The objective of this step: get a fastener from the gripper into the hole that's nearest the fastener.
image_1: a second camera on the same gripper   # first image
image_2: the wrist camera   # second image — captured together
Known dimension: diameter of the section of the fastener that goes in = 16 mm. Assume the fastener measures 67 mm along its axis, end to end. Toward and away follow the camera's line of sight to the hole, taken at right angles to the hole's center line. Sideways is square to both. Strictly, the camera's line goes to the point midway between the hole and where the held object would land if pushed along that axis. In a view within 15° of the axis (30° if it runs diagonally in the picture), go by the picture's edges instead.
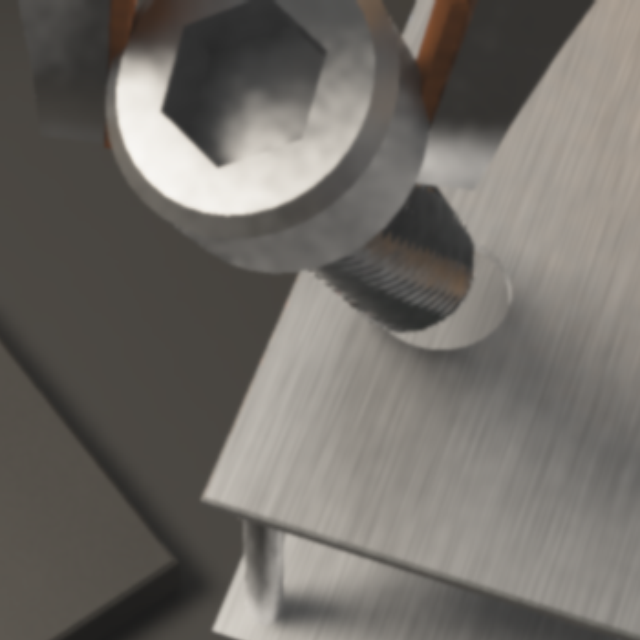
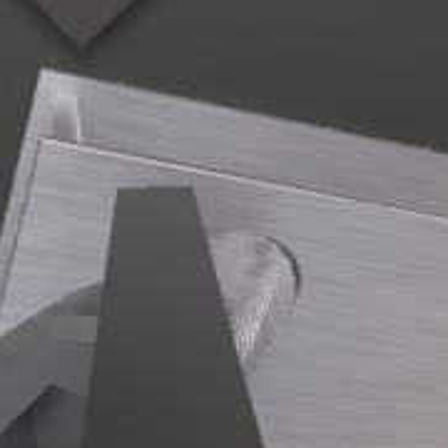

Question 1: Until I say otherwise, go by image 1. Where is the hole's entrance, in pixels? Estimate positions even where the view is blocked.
(439, 289)
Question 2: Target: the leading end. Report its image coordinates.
(410, 268)
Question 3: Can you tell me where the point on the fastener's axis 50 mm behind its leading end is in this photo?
(298, 144)
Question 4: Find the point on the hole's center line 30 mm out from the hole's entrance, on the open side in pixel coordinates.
(462, 122)
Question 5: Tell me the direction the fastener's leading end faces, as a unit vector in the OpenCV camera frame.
[0.35, 0.07, 0.93]
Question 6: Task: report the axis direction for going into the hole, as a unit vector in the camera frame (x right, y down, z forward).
[0.08, 0.45, 0.89]
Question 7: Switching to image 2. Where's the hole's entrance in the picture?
(247, 285)
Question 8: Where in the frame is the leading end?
(244, 283)
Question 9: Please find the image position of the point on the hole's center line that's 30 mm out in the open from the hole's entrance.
(293, 399)
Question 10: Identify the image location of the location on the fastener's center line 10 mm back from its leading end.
(228, 300)
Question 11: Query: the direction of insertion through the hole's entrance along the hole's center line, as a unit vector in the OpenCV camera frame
[-0.14, -0.20, 0.97]
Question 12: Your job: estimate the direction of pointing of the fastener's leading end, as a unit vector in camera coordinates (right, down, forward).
[0.26, 0.04, 0.96]
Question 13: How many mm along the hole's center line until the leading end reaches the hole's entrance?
6.4 mm
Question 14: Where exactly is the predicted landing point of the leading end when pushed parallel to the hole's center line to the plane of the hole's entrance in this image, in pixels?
(236, 263)
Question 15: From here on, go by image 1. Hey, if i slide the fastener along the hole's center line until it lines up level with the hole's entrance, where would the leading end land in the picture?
(406, 299)
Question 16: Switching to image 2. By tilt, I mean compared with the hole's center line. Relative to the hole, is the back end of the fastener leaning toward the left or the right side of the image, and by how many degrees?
Toward the left side, 16 degrees
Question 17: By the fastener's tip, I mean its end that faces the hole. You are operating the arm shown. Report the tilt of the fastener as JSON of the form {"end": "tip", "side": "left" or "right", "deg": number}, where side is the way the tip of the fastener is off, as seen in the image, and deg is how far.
{"end": "tip", "side": "right", "deg": 16}
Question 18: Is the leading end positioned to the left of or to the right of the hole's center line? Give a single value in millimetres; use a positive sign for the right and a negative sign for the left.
-0.3
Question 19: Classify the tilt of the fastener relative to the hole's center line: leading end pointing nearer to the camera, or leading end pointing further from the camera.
further
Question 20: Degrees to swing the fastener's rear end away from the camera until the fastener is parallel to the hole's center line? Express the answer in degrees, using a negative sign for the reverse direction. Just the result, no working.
22
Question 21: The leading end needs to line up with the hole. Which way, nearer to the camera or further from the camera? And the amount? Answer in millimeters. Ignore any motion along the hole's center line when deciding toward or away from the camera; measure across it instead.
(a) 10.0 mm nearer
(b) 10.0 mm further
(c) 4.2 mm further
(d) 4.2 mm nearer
c
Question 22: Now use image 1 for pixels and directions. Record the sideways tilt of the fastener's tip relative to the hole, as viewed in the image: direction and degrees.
Right, 12°
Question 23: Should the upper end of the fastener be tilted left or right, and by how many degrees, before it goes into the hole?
Right, 12 degrees
